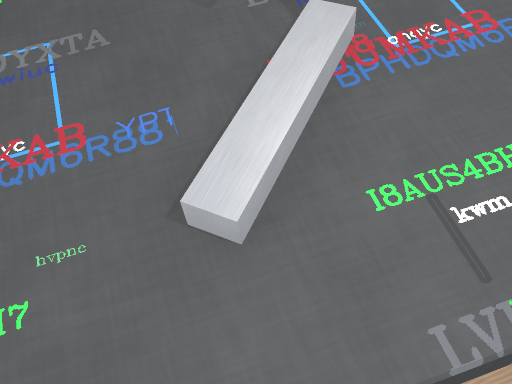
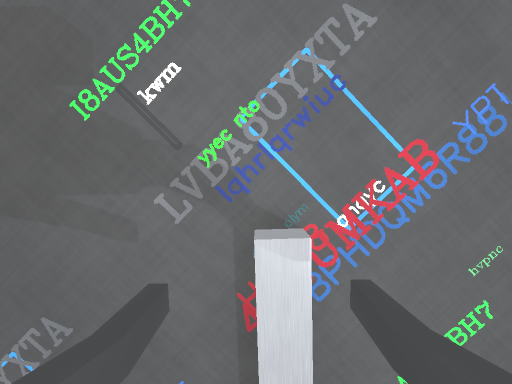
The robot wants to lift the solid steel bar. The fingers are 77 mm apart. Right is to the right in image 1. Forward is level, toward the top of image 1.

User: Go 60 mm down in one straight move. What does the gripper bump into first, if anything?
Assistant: The table
